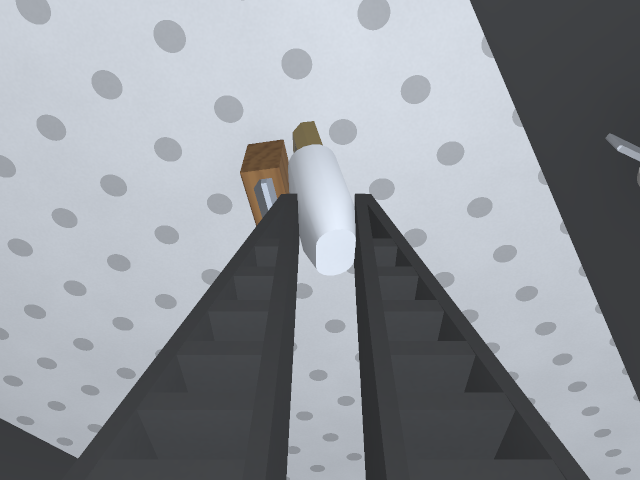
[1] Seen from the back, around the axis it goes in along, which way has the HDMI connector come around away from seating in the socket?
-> Clockwise
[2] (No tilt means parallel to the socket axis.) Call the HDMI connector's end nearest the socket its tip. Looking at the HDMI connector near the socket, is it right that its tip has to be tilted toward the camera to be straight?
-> No
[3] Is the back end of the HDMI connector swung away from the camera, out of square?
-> Yes
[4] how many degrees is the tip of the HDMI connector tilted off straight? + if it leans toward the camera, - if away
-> +6°
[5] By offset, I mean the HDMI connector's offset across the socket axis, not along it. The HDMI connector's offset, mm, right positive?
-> 6 mm
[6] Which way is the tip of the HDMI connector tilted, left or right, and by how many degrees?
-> Left, 13 degrees
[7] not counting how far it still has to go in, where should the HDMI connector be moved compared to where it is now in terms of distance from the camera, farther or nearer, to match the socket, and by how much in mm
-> farther, 20 mm
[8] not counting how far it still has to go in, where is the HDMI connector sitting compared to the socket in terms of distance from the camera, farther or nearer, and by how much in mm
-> nearer, 20 mm
